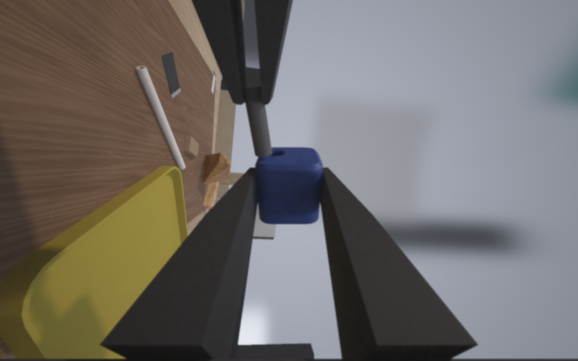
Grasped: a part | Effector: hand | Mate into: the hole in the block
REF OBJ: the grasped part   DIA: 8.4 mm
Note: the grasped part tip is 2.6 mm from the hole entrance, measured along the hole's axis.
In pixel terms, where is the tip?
(263, 153)
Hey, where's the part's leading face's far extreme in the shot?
(263, 151)
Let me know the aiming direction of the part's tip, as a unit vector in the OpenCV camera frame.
[0.10, 0.89, 0.45]
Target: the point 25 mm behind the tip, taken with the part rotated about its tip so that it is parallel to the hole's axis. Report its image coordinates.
(260, 97)
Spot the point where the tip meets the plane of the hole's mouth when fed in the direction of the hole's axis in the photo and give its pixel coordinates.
(263, 158)
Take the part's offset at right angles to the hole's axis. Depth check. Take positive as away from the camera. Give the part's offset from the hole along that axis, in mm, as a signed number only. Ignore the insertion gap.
-8.3
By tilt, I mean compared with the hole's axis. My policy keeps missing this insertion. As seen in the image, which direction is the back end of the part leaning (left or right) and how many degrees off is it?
Left, 6 degrees
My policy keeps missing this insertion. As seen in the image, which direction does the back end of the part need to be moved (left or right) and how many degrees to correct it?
Right, 6 degrees
